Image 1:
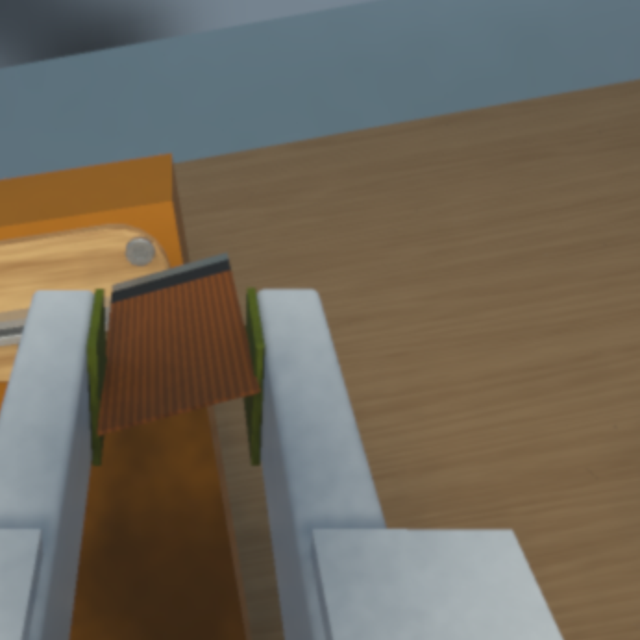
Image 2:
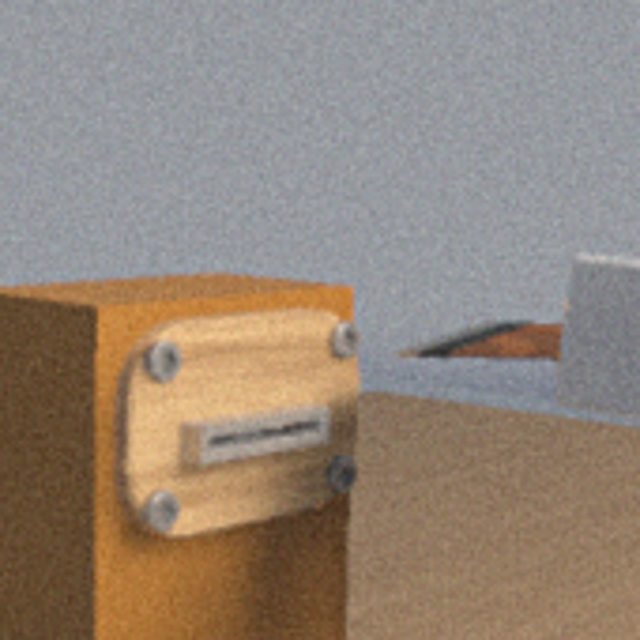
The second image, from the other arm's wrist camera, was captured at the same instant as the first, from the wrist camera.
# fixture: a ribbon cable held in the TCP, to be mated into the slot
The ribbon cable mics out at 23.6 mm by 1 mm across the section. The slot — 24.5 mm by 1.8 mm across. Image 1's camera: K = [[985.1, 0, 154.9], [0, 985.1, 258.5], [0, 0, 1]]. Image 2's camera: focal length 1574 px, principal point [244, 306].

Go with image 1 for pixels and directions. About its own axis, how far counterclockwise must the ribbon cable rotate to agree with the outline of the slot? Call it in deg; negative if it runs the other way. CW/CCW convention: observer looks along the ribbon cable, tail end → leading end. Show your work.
Across its leading end, its midline runs from [113, 287] to [227, 254]
Matched to the slot, that would run from [111, 280] to [229, 261]
So it's rolled about 7° counterclockwise
So: -7
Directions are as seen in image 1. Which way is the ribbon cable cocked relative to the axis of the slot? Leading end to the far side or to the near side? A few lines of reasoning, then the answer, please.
If it were straight, the ribbon cable would be seen about 24° from end-on
It's seen about 19° from end-on
Its tail end leans 24 - 19 = 5° to the near side, so its leading end points to the far side
So: Far side
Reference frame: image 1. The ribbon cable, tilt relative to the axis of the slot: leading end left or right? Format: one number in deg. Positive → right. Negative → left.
0
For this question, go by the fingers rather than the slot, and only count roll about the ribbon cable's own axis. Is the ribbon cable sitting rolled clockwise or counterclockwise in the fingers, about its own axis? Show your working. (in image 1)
Across its leading end, its midline runs from [113, 287] to [227, 254]
Square in the fingers, that would run from [110, 271] to [229, 270]
So it's rolled about 16° counterclockwise
So: Counterclockwise
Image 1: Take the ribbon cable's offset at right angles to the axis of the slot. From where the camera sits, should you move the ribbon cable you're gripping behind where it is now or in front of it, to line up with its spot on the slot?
Behind
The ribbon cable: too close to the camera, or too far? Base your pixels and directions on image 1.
Too close
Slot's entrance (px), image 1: [49, 327]
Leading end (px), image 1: [169, 270]
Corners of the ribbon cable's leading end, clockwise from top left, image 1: [112, 284], [226, 252], [228, 257], [113, 289]
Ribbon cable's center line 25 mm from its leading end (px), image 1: [172, 318]
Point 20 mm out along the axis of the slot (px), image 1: [37, 374]
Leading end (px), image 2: [442, 339]
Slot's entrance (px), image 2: [268, 434]
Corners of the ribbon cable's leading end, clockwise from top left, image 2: [397, 351], [483, 322], [484, 327], [397, 357]
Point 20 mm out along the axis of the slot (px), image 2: [365, 454]
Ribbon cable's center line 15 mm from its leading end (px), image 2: [519, 340]
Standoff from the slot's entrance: 11.0 mm
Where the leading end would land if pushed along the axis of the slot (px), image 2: [389, 332]
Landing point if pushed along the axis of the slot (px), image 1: [169, 249]
